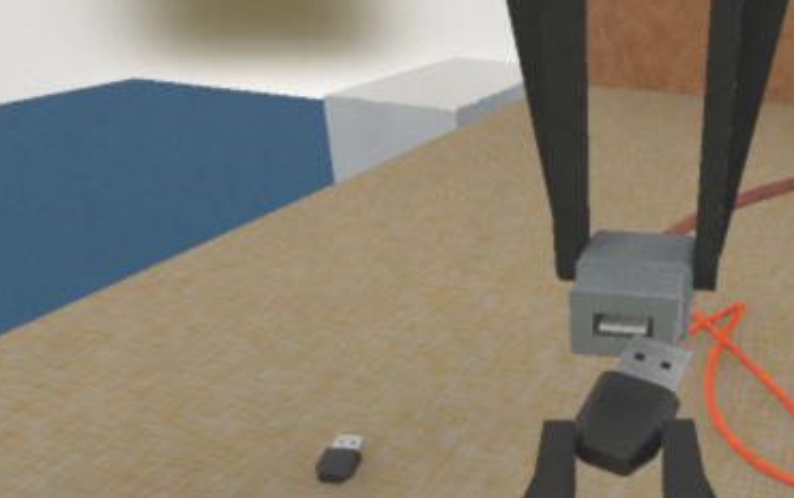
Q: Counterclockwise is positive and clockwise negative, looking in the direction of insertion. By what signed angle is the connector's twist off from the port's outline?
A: -7°

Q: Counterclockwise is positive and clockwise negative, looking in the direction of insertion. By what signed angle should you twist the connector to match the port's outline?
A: +7°

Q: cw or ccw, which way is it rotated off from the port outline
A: cw

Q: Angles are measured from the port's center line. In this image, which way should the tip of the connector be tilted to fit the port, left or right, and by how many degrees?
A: Left, 9 degrees

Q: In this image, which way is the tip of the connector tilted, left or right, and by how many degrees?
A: Right, 9 degrees

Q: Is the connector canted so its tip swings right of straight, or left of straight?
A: Right

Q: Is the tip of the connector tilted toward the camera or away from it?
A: toward

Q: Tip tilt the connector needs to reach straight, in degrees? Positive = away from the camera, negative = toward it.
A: +20°

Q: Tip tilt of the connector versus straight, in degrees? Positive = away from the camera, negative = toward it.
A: -20°

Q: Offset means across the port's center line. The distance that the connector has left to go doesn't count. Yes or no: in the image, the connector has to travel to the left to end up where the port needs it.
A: Yes

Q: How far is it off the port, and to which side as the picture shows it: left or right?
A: 8.9 mm to the right
